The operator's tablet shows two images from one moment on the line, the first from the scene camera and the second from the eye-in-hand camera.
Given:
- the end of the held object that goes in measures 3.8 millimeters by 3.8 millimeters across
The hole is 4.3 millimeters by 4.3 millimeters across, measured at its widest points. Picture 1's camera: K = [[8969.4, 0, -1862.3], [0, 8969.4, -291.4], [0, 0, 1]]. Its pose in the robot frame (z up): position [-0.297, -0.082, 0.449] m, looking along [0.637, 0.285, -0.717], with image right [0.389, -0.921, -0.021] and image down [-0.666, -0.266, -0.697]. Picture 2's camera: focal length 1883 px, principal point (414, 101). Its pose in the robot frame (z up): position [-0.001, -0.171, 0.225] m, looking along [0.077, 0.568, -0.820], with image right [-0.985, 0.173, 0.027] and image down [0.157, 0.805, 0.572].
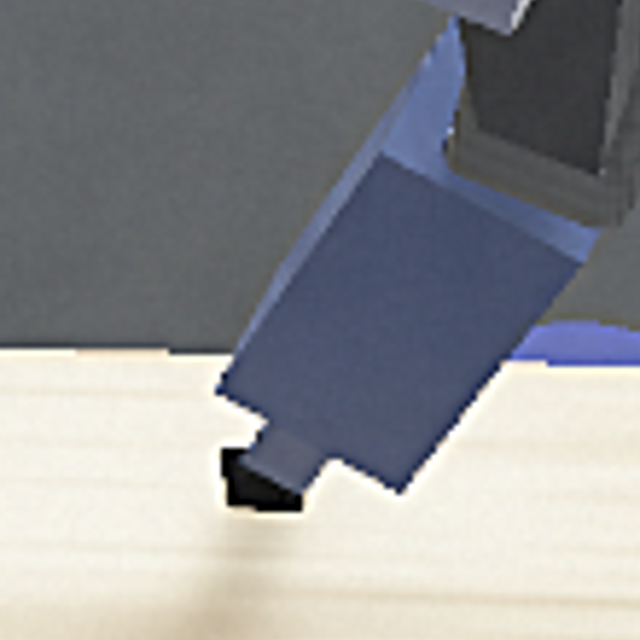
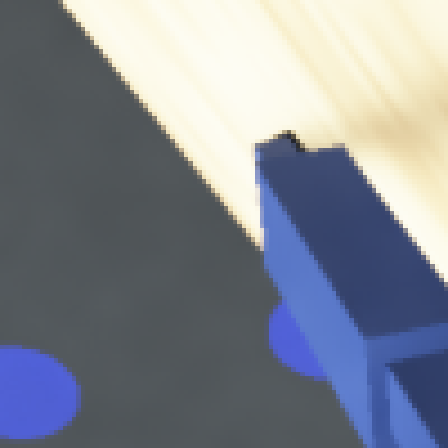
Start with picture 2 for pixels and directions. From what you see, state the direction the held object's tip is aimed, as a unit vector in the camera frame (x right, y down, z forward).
[-0.31, -0.35, 0.89]
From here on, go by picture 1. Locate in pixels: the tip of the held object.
(286, 452)
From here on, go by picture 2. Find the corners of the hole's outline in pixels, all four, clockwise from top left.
(254, 145), (290, 128), (312, 157), (276, 175)
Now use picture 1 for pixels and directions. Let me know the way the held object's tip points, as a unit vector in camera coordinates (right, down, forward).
[-0.01, 0.39, 0.92]
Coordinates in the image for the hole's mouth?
(262, 479)
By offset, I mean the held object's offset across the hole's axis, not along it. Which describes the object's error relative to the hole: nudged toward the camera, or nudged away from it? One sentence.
It's nudged away from the camera.
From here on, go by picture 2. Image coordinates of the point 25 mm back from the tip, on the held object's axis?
(340, 261)
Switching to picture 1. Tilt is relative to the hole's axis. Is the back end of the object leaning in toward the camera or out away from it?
toward
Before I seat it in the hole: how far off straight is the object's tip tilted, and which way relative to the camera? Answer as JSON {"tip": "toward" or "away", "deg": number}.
{"tip": "away", "deg": 19}
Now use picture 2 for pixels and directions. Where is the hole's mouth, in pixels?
(283, 151)
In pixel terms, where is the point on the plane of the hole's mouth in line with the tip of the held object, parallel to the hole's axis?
(272, 146)
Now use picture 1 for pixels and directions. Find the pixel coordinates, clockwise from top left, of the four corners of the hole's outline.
(218, 447), (298, 450), (307, 512), (226, 509)
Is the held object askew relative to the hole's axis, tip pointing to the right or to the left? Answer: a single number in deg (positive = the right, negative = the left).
-9
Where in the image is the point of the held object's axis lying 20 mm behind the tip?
(377, 329)
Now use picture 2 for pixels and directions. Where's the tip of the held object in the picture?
(272, 156)
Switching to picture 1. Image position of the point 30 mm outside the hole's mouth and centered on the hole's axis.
(349, 109)
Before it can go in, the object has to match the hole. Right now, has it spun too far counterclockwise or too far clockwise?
clockwise
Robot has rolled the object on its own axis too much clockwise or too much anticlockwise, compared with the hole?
clockwise
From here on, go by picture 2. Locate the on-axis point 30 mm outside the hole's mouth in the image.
(273, 353)
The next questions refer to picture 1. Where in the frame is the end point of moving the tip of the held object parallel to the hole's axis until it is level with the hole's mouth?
(282, 471)
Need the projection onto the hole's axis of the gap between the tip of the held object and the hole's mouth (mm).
1.6
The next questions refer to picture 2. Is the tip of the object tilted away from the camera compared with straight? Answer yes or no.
yes
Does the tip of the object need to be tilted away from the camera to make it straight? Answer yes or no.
no
